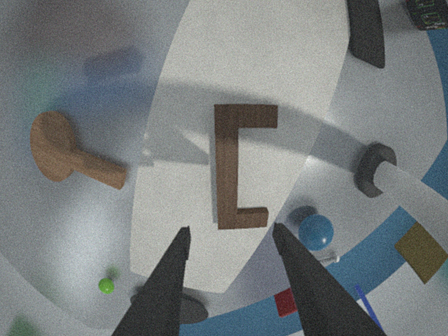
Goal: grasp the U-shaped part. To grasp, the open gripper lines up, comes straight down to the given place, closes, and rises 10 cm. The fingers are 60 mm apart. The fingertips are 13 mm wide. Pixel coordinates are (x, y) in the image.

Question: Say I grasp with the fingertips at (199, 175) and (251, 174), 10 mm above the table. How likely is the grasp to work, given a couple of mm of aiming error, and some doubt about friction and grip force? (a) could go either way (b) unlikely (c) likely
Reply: c
